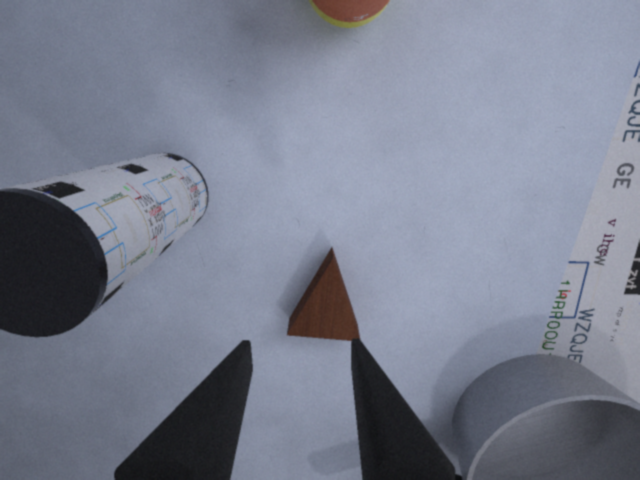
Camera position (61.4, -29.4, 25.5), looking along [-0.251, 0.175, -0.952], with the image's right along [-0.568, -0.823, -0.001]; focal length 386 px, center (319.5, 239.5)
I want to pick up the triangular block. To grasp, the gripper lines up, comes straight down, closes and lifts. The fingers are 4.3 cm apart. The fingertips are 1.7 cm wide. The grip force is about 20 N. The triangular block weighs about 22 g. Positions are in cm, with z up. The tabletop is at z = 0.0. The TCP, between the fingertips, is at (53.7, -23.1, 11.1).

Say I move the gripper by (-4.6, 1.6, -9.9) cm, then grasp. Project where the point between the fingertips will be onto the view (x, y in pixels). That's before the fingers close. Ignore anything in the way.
(326, 329)

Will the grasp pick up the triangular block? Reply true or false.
false

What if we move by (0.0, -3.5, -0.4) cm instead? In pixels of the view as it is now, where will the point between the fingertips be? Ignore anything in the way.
(369, 308)

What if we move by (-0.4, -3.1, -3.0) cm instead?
(359, 294)

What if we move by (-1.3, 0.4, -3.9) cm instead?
(313, 333)

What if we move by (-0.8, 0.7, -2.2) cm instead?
(301, 347)

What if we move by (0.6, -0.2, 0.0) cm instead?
(298, 343)

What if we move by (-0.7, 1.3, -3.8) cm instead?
(293, 333)

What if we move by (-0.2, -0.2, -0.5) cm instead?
(308, 350)
